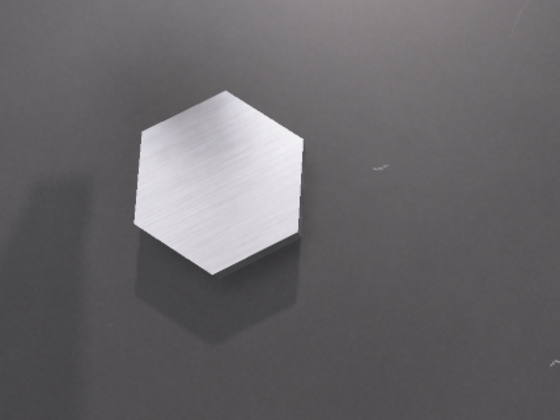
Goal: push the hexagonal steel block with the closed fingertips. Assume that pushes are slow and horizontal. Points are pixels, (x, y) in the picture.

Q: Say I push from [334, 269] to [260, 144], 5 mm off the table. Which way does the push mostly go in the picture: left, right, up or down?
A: up

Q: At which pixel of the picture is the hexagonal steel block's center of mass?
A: [223, 186]

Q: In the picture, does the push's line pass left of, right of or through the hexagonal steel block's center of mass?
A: Right of it

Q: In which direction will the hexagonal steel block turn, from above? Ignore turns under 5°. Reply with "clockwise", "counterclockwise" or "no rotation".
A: counterclockwise
